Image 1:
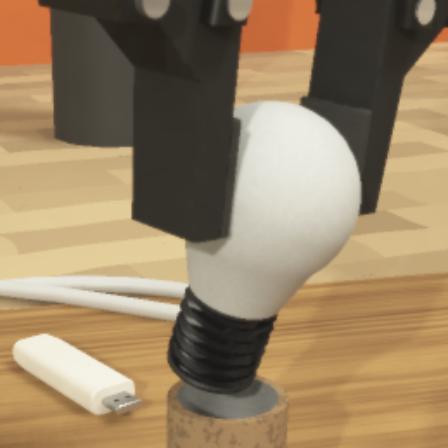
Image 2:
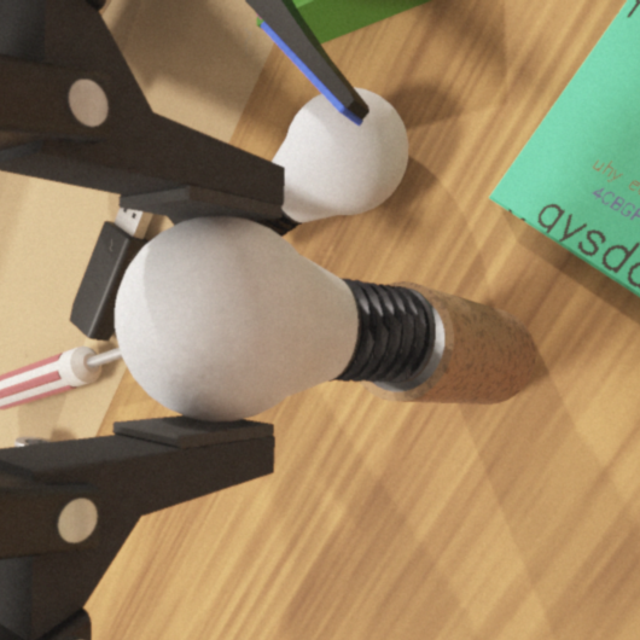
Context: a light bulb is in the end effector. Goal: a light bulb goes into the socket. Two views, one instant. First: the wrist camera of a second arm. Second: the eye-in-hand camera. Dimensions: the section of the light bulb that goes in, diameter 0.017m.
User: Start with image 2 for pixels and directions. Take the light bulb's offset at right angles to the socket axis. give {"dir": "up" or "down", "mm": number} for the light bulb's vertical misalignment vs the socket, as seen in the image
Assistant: {"dir": "up", "mm": 1}
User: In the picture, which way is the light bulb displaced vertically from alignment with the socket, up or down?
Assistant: Up
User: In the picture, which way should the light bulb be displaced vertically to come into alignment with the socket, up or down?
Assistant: Down
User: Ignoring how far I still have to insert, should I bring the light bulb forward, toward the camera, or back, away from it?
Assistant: I should bring it back.
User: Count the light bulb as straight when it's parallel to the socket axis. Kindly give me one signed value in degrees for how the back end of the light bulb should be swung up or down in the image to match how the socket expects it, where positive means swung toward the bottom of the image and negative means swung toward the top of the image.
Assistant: -3.9°
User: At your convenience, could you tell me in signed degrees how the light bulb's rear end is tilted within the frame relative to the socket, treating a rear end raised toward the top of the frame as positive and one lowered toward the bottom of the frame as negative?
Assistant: -3.9°
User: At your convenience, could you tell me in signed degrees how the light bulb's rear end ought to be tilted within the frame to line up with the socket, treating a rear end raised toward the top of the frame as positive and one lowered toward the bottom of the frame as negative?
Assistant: +3.9°
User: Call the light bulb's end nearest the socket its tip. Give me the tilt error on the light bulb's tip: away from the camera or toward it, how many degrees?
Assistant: Toward the camera, 18.4°
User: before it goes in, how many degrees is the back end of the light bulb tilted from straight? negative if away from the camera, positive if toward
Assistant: -18.4°
